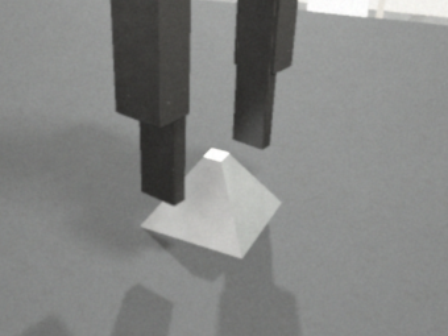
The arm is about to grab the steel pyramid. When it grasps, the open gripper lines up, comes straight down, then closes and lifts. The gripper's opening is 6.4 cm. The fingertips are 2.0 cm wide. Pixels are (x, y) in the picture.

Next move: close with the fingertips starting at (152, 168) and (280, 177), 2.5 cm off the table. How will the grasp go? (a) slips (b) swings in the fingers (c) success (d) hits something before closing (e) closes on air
a
